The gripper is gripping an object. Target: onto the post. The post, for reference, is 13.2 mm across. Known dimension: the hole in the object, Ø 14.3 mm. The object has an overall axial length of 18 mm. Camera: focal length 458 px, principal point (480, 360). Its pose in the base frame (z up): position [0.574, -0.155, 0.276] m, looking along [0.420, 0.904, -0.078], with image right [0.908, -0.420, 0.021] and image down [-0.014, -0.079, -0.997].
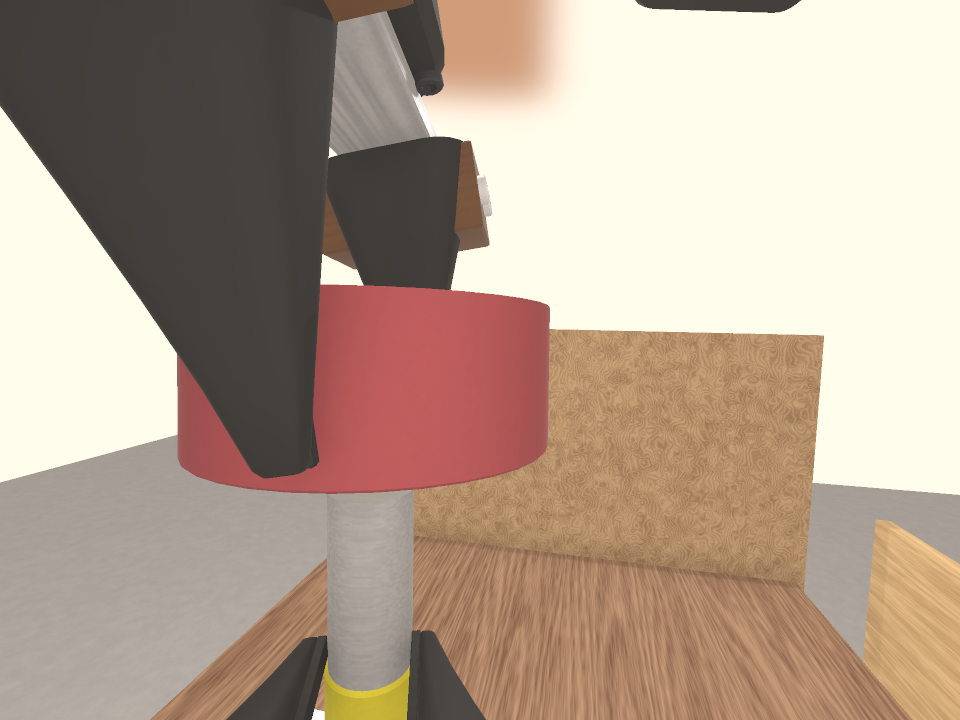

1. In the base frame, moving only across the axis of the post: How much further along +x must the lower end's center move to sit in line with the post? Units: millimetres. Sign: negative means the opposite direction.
1
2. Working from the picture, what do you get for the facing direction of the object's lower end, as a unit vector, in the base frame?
[-0.01, -0.05, -1.00]
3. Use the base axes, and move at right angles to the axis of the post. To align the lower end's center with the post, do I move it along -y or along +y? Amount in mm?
+y, 9 mm
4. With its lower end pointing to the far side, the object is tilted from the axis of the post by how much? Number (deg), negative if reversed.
-3
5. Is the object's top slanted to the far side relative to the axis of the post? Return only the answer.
yes
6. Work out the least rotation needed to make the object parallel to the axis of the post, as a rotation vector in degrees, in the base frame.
[3, -1, 0]
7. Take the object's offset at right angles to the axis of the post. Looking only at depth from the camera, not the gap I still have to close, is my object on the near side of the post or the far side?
It's on the near side.
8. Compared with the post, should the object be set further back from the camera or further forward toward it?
Further back
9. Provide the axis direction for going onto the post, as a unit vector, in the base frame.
[0.00, 0.00, -1.00]
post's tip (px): (371, 486)
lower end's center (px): (378, 440)
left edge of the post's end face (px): (326, 489)
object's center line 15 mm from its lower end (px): (379, 329)
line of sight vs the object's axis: 78°
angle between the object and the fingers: 9°
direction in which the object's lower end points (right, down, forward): [-0.01, 1.00, 0.03]
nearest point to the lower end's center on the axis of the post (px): (371, 426)
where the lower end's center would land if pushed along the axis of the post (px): (378, 509)
